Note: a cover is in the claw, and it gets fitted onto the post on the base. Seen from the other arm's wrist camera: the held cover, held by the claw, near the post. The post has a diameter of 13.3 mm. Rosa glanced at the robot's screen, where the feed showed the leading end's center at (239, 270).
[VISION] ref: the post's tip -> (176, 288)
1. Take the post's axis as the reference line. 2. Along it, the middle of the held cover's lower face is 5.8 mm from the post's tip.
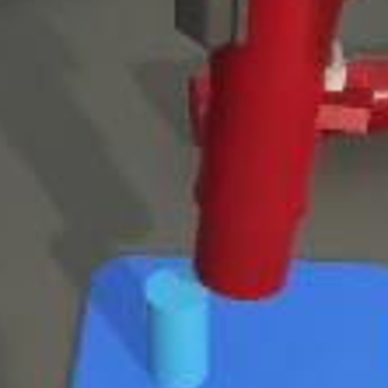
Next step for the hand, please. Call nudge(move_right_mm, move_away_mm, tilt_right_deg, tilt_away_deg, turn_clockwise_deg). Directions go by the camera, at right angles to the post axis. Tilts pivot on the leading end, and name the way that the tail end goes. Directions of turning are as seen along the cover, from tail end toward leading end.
nudge(-13.1, 0.5, -6, -5, 0)
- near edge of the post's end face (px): (175, 311)
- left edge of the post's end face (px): (144, 288)
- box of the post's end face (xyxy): [144, 267, 207, 311]
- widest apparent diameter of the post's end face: 63 px
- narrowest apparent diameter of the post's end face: 44 px
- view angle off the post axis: 47°
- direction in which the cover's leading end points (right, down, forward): [-0.07, 0.88, 0.47]
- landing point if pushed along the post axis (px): (239, 291)
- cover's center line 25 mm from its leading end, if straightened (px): (242, 172)
